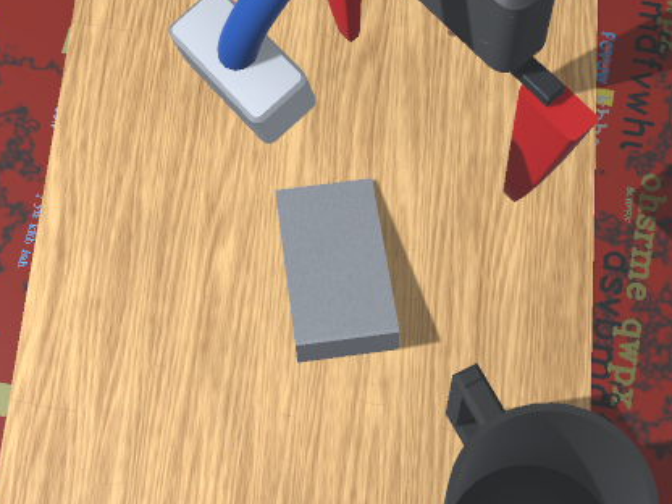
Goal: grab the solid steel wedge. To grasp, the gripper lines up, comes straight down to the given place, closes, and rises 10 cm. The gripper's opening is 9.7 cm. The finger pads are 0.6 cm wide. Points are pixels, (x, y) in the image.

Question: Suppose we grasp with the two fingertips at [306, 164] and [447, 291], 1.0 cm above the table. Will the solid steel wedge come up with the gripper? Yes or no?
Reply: No
